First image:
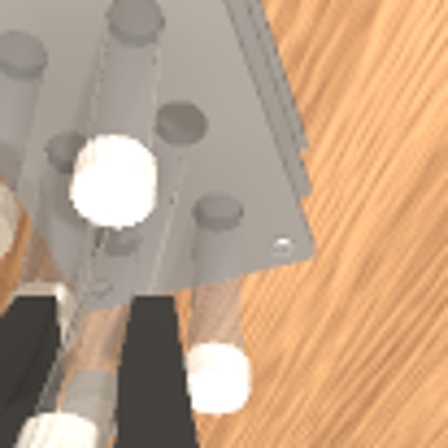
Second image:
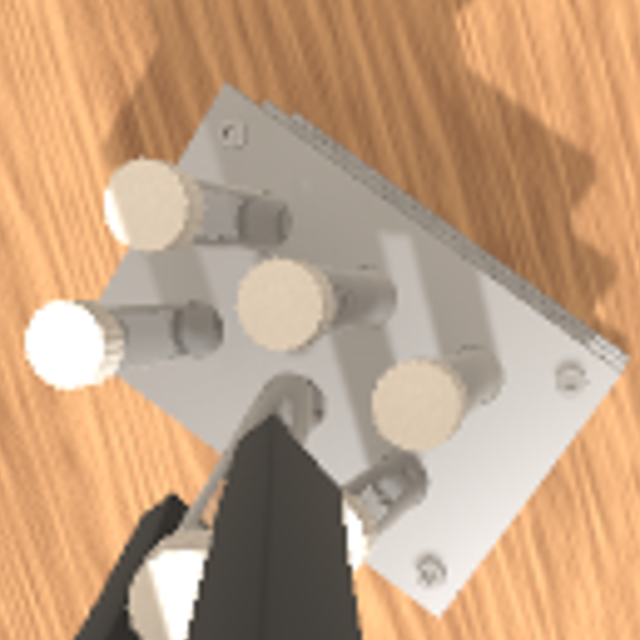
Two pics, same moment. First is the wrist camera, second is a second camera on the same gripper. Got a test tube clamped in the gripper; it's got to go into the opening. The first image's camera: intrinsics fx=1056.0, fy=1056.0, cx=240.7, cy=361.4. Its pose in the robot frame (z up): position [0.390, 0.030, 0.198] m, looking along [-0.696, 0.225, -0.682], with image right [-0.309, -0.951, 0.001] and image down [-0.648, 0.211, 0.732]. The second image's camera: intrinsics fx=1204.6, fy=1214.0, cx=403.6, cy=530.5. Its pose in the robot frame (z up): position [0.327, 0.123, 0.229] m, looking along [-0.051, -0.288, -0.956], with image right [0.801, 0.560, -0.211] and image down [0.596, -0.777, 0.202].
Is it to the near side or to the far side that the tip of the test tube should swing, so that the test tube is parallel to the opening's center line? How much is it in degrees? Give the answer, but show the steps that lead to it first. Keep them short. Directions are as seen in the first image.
Tip at (159, 166)
50 mm back along its center line: (106, 325)
If it were straight, that would be at (140, 388)
The difference has a component of 52.7 px to the near side
At about 5.12 px/mm, that's 52.7 / 5.12 = 10.3 mm
Its back end leans asin(10.3 / 50) = 12° that way, so its tip points to the far side
Answer: 12° to the near side

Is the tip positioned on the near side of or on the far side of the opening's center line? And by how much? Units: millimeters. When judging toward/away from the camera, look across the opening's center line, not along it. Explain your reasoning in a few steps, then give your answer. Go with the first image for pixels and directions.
The first image: tip at (159, 166), opening at (180, 124)
The second image: tip at (289, 400), opening at (297, 405)
Let g be the gap along the axis, d the offset away from the first image's camera, and s the offset to the right in the first image
s ≈ -3.0 mm
In the first image it looks 7.1 mm out along the axis: 0.57 g + 0.82 d + 0.01 s = 7.1
In the second image it looks -1.2 mm across the axis (down is positive): -0.98 d + 0.19 s = -1.2
Solving: g = 11.6 mm, d = 0.6 mm
Answer: 0.6 mm to the far side

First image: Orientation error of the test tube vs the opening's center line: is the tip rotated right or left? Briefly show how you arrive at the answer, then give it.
Tip at (159, 166)
50 mm back along its center line: (106, 325)
If it were straight, that would be at (140, 388)
The difference has a component of 37.7 px left
At about 7.57 px/mm, that's 37.7 / 7.57 = 5.0 mm
Its back end leans asin(5.0 / 50) = 6° that way, so its tip points right
Answer: right
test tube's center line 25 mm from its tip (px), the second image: (268, 442)
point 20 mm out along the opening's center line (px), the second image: (257, 419)
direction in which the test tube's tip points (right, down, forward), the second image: [0.02, -0.33, 0.94]
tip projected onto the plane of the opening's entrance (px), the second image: (311, 392)
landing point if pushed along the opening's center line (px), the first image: (163, 125)

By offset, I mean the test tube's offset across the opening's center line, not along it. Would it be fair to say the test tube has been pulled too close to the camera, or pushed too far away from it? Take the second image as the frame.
pulled
